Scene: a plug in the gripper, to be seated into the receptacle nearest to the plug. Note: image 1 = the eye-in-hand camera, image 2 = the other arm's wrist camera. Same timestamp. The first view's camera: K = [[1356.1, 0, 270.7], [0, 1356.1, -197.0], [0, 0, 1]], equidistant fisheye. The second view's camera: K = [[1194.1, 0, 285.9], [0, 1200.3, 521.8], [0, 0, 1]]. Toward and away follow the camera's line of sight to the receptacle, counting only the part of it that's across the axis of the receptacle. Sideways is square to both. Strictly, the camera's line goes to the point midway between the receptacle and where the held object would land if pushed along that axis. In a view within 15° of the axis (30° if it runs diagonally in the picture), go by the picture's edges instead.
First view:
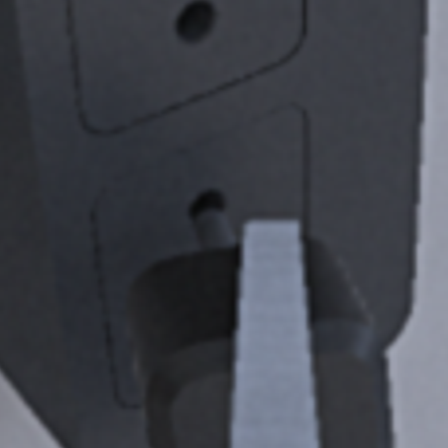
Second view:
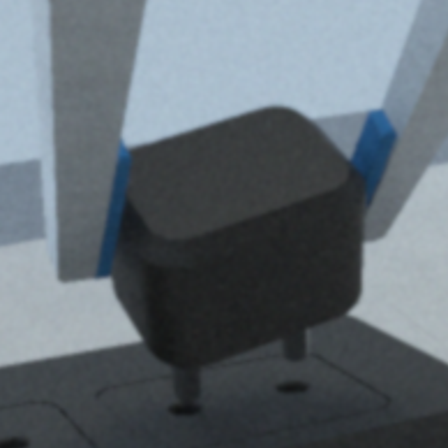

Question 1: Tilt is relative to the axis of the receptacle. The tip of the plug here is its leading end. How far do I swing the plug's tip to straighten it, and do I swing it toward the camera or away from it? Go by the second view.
26°, toward the camera

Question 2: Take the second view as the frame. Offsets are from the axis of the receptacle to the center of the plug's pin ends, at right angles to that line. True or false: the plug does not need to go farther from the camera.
False

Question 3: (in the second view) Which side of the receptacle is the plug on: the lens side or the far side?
the lens side

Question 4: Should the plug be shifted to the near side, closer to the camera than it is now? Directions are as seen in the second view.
No
